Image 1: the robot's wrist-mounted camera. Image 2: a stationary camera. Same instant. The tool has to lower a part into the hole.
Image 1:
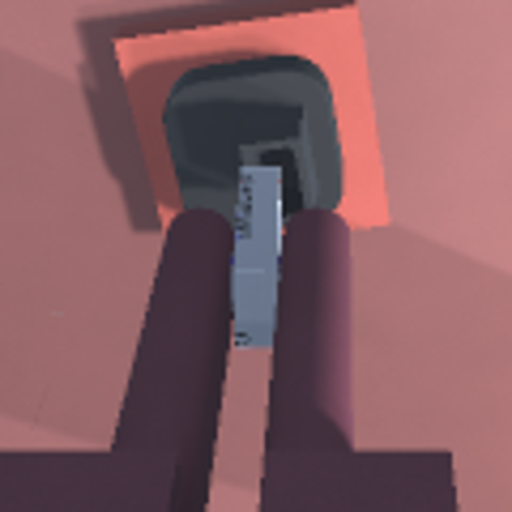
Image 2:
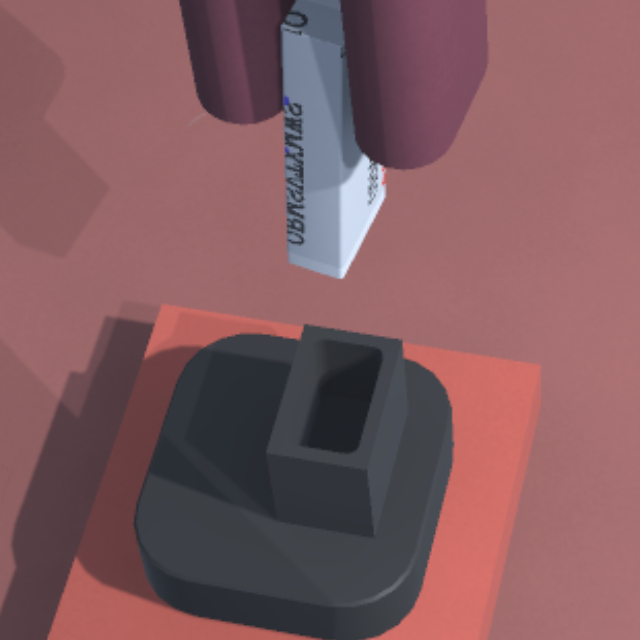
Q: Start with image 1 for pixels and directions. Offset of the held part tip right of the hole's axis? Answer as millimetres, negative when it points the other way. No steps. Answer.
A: -2.9
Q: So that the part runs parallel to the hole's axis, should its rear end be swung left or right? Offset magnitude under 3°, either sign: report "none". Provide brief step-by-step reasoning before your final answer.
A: Tip at [261, 199]
30 mm back along its center line: [258, 277]
If it were straight, that would be at [249, 285]
The difference has a component of 7.5 px right
At about 6.02 px/mm, that's 7.5 / 6.02 = 1.2 mm
Its rear end leans asin(1.2 / 30) = 2° that way, so its tip points left
=> none
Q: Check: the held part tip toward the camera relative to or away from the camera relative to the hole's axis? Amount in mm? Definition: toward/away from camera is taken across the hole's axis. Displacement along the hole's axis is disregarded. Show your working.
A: Image 1: tip at [261, 199], hole at [278, 183]
Image 2: tip at [336, 228], hole at [335, 395]
Let g be the gap along the axis, d the offset away from image 1's camera, and s the offset to the right in image 1
s ≈ -2.9 mm
In image 1 it looks 3.4 mm out along the axis: 0.47 g + 0.88 d + 0.01 s = 3.4
In image 2 it looks 19.9 mm out along the axis: 0.55 g - 0.67 d - 0.5 s = 19.9
Solving: g = 23.2 mm, d = -8.5 mm
=> 8.5 mm toward
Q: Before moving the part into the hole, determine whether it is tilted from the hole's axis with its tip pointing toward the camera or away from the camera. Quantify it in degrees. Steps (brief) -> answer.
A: If it were straight, the part would be seen about 29° from end-on
It's seen about 25° from end-on
Its rear end leans 29 - 25 = 4° toward the camera, so its tip points away from the camera
=> 4° away
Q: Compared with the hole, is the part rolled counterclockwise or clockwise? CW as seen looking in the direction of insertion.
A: Clockwise
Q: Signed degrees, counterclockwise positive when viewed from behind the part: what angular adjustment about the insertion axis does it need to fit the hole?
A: +9
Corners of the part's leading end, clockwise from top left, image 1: [240, 166], [279, 165], [281, 232], [243, 232]
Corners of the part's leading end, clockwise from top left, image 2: [331, 178], [386, 195], [342, 280], [286, 262]
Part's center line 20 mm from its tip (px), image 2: [336, 119]
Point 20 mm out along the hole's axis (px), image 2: [323, 304]
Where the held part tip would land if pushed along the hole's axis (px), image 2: [348, 337]
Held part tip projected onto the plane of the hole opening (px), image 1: [268, 146]
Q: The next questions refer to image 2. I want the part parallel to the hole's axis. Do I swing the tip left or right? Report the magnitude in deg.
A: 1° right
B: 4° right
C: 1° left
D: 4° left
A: B
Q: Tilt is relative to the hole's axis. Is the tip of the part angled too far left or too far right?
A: Too far left
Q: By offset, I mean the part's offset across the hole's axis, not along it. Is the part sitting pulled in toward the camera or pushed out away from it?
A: Pushed out away from the camera, 8.6 mm.
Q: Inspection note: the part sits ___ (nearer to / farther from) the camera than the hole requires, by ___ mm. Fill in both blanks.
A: Farther from, 8.6 mm
